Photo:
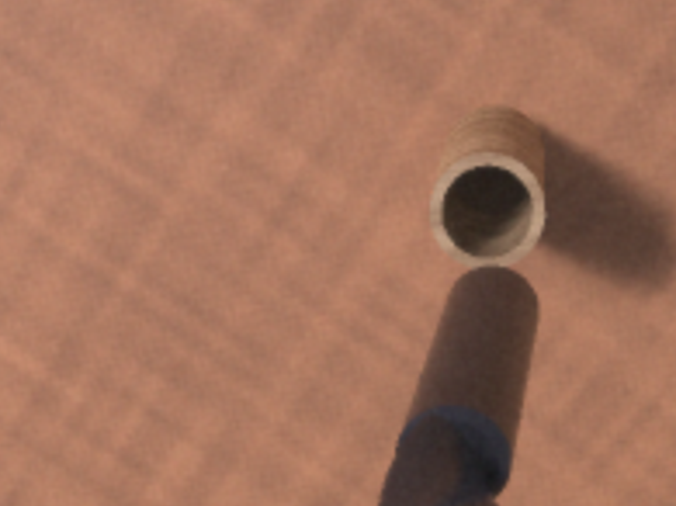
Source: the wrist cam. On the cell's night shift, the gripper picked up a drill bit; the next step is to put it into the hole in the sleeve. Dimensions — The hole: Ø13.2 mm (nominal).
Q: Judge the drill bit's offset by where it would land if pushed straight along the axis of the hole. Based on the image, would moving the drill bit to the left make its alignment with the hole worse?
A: No
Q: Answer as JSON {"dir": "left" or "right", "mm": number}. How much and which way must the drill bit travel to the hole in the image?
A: {"dir": "left", "mm": 2}
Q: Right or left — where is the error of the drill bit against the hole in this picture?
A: Right
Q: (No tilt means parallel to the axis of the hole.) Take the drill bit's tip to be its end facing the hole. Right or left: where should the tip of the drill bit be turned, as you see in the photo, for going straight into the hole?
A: left
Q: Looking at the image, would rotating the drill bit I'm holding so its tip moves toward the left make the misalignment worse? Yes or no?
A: No
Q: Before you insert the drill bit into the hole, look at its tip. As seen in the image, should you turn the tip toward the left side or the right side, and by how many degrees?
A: The left side, 3 degrees
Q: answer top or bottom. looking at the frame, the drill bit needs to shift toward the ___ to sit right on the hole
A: top
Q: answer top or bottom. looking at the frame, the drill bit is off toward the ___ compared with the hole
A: bottom
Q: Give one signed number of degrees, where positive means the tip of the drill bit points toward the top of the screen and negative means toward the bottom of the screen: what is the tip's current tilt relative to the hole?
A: 2
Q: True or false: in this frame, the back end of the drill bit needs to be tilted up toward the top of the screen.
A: True
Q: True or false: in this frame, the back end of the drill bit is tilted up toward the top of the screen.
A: False
